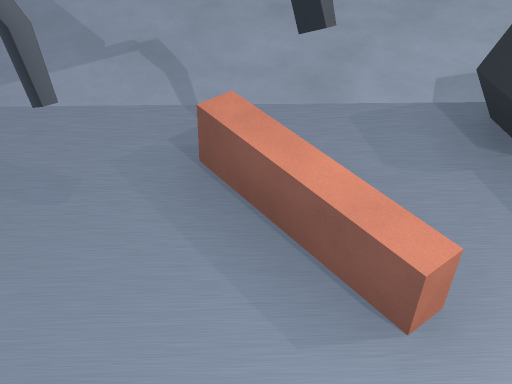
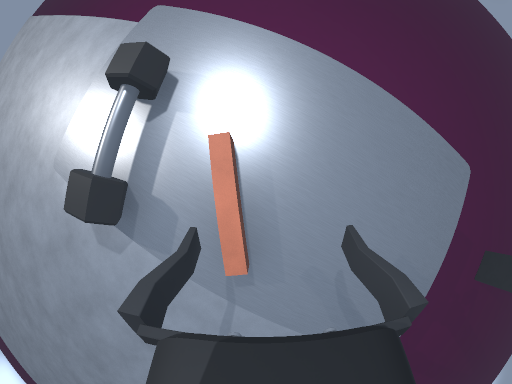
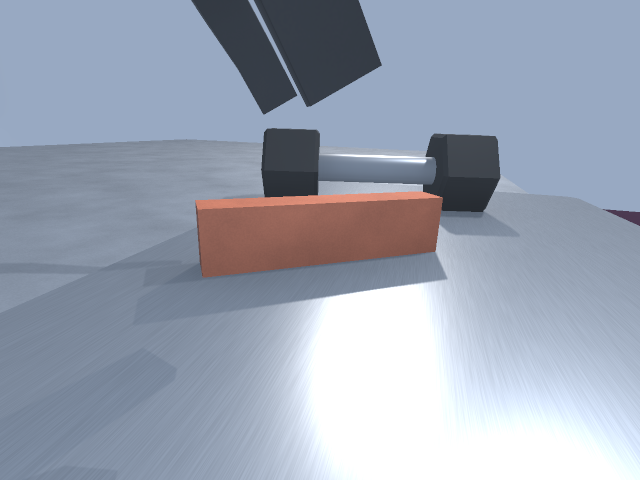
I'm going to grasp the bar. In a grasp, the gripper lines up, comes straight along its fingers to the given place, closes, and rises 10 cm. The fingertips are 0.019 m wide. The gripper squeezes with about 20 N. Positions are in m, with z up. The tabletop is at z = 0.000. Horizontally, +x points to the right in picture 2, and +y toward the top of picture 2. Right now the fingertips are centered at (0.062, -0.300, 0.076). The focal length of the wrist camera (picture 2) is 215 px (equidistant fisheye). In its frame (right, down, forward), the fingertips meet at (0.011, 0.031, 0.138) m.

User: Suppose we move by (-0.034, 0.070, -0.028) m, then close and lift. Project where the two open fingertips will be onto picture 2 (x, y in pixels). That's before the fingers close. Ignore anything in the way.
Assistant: (172, 147) and (289, 143)

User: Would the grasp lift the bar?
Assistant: No.

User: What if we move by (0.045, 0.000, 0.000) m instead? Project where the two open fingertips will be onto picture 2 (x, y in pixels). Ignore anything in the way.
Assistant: (266, 239) and (396, 232)
